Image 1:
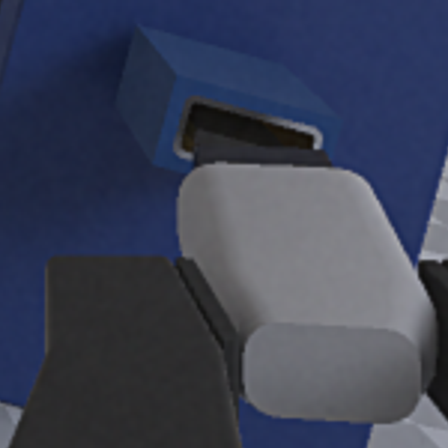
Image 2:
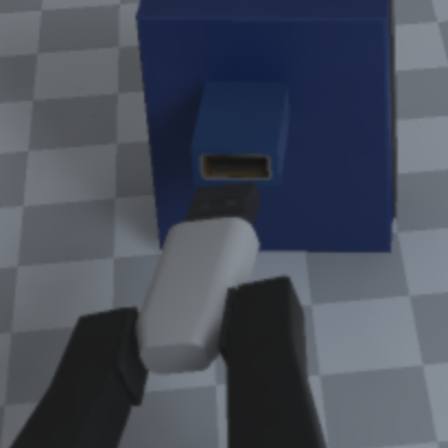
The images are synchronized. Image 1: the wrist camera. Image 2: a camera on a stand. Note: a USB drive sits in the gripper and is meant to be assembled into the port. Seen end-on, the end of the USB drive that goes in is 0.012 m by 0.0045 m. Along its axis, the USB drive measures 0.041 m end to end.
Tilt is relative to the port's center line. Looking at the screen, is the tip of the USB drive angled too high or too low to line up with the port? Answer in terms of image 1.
Too high
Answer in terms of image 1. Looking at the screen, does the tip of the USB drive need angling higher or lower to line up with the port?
Lower
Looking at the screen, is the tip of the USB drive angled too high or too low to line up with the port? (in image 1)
Too high
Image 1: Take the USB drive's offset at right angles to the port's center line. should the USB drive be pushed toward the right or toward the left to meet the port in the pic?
toward the right
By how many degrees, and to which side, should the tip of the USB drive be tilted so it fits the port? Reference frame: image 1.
7° to the left
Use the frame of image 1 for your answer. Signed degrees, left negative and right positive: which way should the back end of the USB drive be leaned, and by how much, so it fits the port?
+7°
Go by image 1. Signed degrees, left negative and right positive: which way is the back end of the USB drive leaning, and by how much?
-7°
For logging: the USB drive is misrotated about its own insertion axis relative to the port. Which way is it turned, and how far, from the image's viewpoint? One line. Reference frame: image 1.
counterclockwise 15 degrees
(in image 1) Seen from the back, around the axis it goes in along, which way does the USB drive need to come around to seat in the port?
Clockwise
